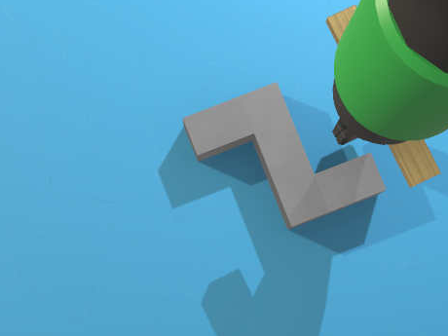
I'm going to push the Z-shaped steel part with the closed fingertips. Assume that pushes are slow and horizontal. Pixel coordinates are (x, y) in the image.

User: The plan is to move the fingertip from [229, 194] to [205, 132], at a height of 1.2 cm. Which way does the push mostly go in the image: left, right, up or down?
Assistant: up

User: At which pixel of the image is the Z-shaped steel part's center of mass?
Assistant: [282, 157]

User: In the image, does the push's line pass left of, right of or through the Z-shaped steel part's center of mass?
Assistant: Left of it

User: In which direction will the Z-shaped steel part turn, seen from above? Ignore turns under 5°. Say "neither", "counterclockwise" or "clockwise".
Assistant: clockwise
